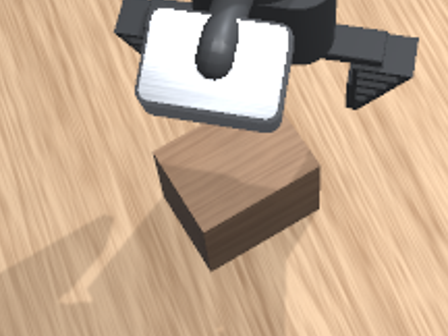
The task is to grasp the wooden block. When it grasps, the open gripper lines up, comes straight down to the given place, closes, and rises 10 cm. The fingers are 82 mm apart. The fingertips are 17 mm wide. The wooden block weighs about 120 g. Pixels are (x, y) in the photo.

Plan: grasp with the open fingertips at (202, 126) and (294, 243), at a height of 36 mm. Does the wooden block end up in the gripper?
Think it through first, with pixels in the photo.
Way in: clear.
The fingers overlap it by 19 mm from their tips.
Width at the pads: 52 mm
Once gripped, the pads press on it head-on.
Weight: about 120 g
Center of mass: (238, 181), 1 mm horizontally from the middle of where it's gripped
The pads can hold that.
Answer: Yes.
